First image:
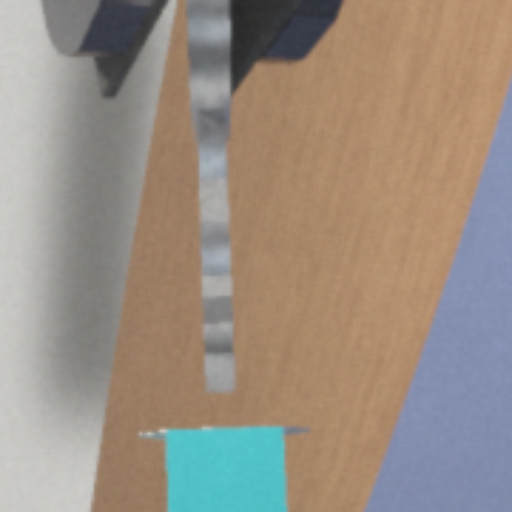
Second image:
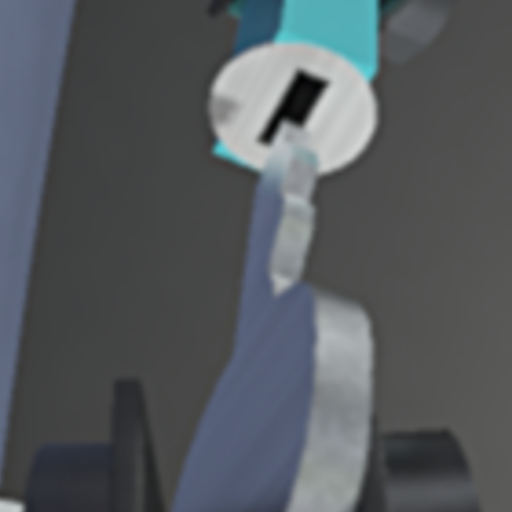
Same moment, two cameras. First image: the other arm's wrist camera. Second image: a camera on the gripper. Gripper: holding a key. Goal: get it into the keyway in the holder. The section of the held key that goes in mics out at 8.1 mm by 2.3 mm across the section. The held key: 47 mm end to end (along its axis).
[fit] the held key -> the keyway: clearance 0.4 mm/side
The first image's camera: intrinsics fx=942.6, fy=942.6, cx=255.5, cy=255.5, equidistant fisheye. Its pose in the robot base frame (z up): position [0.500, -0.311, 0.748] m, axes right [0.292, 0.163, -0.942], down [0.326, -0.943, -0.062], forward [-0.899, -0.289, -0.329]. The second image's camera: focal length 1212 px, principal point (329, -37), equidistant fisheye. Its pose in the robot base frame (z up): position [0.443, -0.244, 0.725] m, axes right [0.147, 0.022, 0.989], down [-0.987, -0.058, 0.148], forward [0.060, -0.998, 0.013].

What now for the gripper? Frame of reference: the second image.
It's lined up and straight, so push it straight in.

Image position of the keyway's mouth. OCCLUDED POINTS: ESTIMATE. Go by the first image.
(224, 434)

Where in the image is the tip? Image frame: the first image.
(220, 392)

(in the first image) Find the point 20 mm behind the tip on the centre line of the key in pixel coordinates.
(212, 159)

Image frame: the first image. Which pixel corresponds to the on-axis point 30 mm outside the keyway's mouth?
(213, 90)

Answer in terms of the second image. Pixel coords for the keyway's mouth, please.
(292, 112)

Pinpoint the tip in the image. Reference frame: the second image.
(291, 137)

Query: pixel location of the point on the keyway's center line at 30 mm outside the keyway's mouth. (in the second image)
(261, 382)

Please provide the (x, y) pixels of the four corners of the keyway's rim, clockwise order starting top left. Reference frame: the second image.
(297, 67), (331, 81), (287, 154), (255, 141)

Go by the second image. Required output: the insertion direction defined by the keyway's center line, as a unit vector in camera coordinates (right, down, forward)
[0.04, -0.49, 0.87]

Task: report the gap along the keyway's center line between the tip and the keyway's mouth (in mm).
3

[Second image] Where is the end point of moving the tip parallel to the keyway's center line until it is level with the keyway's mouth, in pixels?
(294, 112)

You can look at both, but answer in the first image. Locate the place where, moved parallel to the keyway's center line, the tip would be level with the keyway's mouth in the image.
(222, 434)

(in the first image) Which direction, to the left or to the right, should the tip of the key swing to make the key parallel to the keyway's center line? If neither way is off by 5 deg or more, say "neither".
neither
